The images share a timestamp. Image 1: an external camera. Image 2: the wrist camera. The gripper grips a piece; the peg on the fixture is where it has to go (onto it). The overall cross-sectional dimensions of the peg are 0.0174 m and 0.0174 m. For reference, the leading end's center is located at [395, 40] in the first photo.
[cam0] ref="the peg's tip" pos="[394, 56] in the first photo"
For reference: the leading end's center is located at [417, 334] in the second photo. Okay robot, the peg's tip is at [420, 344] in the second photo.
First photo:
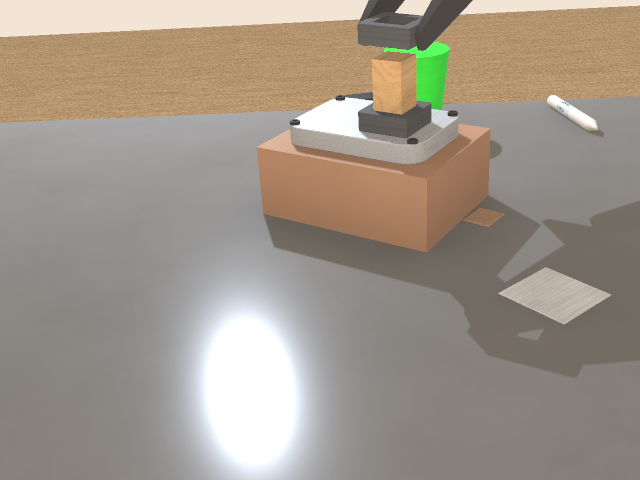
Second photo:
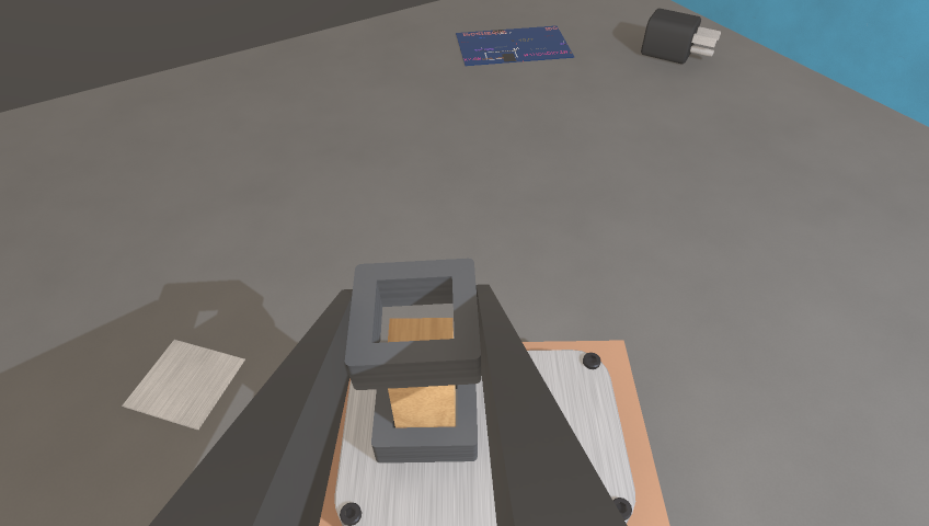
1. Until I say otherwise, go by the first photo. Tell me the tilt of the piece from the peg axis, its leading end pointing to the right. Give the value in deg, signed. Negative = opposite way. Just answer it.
-2
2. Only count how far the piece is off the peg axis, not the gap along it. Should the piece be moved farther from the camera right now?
No
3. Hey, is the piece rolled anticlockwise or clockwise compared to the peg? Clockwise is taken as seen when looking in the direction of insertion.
Anticlockwise
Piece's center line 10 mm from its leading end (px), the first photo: [396, 21]
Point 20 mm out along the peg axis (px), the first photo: [393, 18]
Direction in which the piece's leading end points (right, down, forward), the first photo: [0.03, 0.89, 0.46]
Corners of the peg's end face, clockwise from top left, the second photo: [389, 318], [452, 317], [453, 371], [384, 373]
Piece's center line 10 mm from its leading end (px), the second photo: [414, 310]
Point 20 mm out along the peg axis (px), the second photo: [414, 295]
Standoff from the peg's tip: 8 mm
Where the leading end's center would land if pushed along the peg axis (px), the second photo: [419, 352]
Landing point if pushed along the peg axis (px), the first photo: [396, 55]
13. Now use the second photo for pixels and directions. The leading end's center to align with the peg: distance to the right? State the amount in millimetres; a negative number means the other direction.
0
